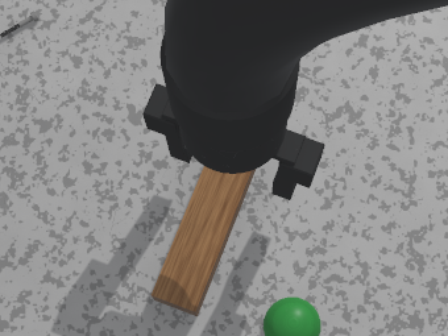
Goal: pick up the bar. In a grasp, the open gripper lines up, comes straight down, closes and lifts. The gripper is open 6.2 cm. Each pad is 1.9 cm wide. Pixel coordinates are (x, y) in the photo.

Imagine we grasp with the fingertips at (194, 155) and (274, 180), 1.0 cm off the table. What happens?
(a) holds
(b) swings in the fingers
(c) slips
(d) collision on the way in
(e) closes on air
a
